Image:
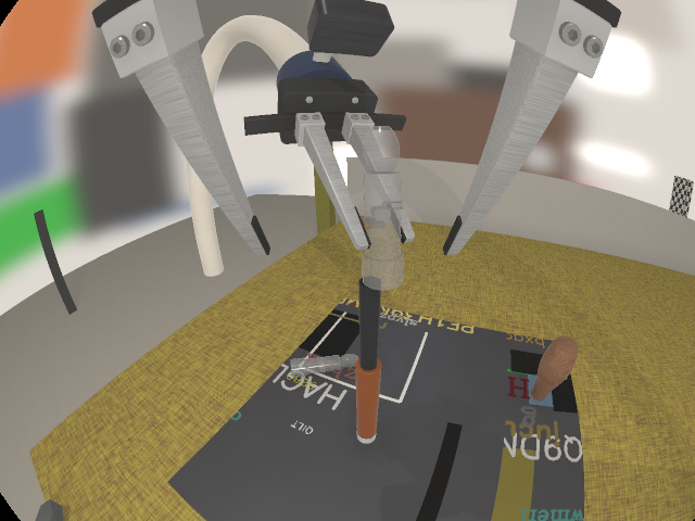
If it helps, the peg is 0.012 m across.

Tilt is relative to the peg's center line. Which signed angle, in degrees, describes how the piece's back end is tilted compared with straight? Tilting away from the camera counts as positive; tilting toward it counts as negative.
+2°

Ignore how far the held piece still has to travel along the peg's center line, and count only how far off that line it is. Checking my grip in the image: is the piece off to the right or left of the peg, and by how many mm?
Right, 6.7 mm

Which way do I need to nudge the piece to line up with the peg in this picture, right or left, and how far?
Left, 6.7 mm
